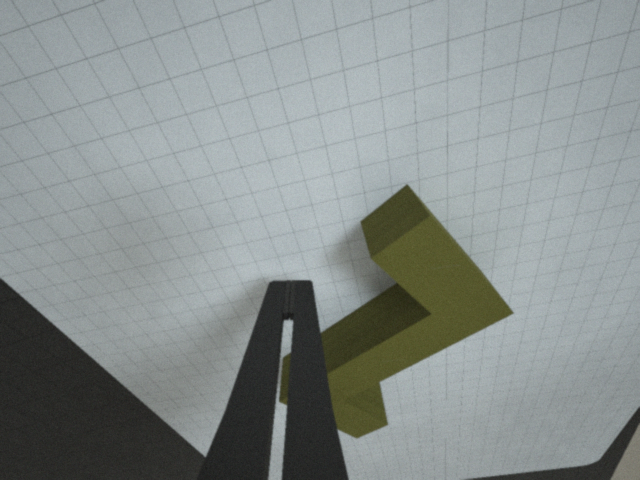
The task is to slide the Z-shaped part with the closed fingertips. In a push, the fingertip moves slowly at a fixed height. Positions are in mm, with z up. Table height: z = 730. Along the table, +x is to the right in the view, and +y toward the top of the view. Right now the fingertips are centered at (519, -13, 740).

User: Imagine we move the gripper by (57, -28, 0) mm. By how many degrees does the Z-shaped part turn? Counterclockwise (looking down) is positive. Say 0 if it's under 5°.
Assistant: -24

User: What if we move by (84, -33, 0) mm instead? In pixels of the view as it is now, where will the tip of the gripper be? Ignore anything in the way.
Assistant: (474, 333)

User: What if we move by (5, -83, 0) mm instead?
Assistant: (308, 395)

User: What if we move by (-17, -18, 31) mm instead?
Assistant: (237, 386)
